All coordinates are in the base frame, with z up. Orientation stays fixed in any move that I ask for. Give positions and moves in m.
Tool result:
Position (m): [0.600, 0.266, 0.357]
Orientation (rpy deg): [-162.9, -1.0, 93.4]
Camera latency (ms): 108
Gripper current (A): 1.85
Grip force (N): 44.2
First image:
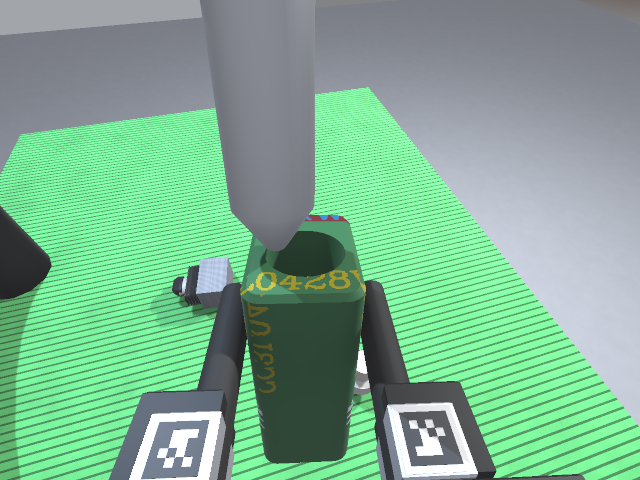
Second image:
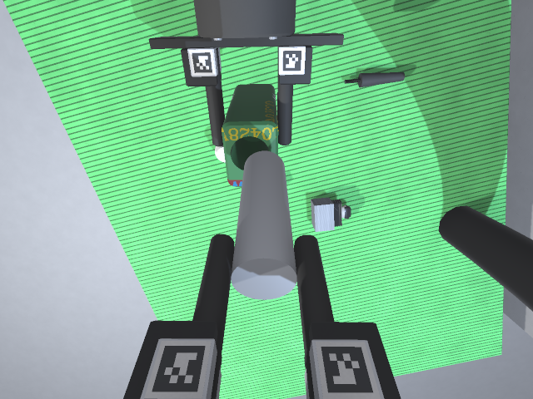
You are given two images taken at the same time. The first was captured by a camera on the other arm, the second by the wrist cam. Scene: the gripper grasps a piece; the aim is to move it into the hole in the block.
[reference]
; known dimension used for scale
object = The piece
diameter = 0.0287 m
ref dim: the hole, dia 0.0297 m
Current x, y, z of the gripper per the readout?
[0.600, 0.266, 0.357]

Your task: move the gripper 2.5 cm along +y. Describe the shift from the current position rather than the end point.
[0.000, 0.025, 0.000]
